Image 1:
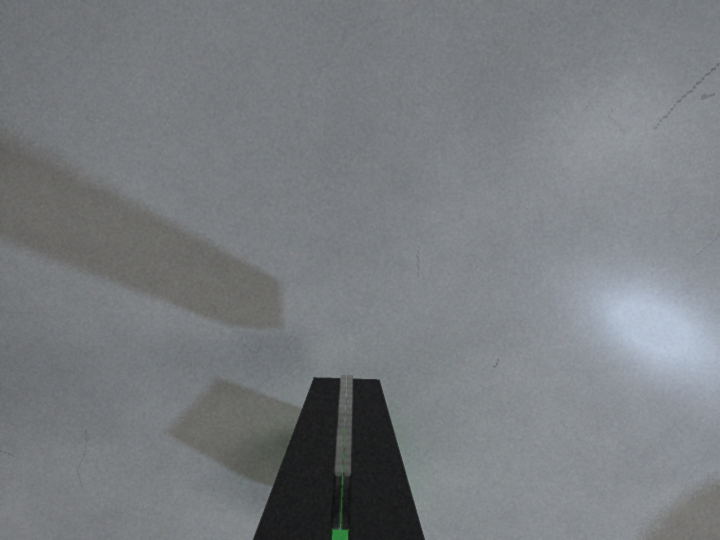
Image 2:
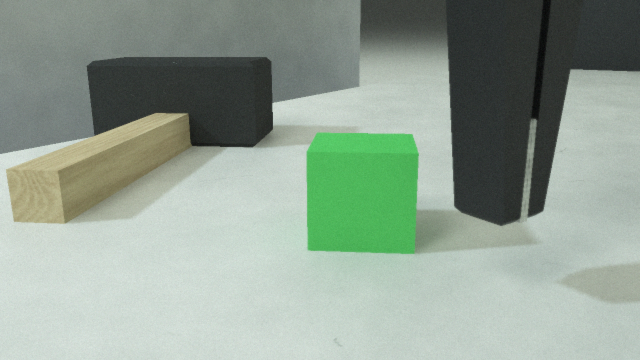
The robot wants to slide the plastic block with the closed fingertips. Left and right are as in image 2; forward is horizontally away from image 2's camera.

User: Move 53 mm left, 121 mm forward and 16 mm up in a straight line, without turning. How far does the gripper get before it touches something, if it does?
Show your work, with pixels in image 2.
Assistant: Path of the gripper's tip: (497, 214) to (314, 102)
Height above the table: 25 mm to 40 mm
After 27 mm, a finger hits the plastic block at (418, 153).
Answer: About 27 mm
